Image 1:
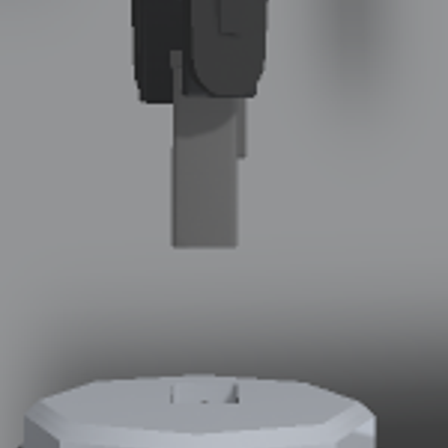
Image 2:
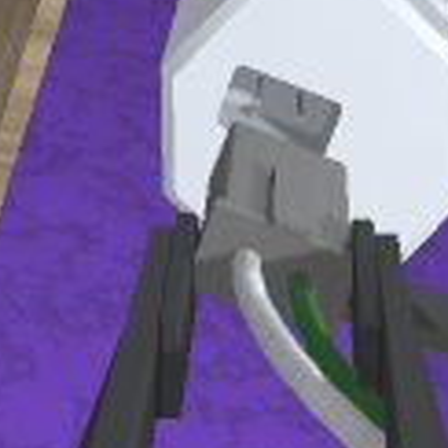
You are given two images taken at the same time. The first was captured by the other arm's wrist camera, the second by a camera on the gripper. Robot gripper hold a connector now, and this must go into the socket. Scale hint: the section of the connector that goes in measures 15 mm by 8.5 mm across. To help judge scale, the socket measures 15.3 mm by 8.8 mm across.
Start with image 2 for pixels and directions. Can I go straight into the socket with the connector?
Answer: Yes. It's lined up and straight, so slide it straight in.

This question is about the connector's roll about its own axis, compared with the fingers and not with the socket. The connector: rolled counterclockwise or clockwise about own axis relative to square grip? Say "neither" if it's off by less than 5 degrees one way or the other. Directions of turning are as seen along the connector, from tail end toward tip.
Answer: clockwise
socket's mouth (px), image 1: (204, 393)
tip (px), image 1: (204, 244)
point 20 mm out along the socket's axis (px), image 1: (204, 240)
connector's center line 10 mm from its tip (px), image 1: (204, 170)
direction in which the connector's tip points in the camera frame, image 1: [0.00, 0.99, -0.16]
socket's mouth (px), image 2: (279, 114)
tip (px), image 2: (277, 173)
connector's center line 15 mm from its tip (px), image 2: (275, 227)
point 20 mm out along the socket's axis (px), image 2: (276, 174)
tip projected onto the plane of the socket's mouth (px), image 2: (280, 114)
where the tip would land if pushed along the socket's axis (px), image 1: (204, 393)
